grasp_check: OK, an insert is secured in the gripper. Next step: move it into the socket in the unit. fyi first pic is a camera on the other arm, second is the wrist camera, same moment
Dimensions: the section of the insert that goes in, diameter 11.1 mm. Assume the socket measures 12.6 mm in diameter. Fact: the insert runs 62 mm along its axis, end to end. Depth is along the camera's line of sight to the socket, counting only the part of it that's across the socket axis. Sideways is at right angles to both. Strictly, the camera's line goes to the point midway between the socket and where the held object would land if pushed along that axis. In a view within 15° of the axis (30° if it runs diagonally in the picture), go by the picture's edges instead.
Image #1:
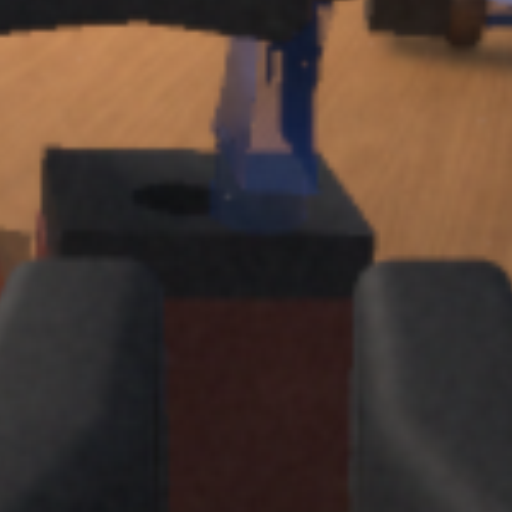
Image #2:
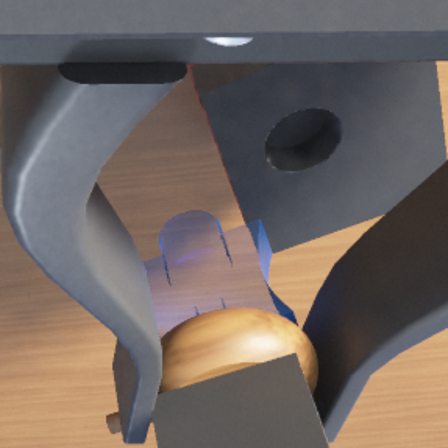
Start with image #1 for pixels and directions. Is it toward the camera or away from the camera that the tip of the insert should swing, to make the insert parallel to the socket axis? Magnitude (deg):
0.0°

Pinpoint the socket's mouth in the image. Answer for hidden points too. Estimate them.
(180, 198)

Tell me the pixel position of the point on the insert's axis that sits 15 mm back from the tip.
(267, 97)

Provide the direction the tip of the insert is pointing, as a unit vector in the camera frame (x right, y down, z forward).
[-0.08, 0.95, 0.31]

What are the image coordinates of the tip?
(257, 218)

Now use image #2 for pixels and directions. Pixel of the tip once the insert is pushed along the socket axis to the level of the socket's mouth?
(184, 214)

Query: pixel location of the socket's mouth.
(302, 141)

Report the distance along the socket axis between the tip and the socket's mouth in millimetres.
5.4 mm

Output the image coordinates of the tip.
(189, 233)

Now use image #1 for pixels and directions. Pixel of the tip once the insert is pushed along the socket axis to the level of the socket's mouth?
(253, 260)

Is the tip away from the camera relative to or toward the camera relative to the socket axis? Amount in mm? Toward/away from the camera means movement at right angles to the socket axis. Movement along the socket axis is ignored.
toward, 21.2 mm

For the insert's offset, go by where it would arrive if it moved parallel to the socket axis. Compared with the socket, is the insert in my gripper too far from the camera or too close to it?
It's too close to the camera.

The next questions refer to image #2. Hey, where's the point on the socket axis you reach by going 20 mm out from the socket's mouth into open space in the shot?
(337, 216)

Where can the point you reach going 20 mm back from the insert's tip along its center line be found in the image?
(210, 312)

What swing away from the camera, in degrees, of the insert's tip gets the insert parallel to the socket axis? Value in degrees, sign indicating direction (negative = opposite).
0.0

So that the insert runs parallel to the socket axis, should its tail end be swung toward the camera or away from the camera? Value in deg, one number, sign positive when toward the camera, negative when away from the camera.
0.0

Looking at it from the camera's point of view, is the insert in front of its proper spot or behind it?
behind

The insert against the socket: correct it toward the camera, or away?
toward the camera
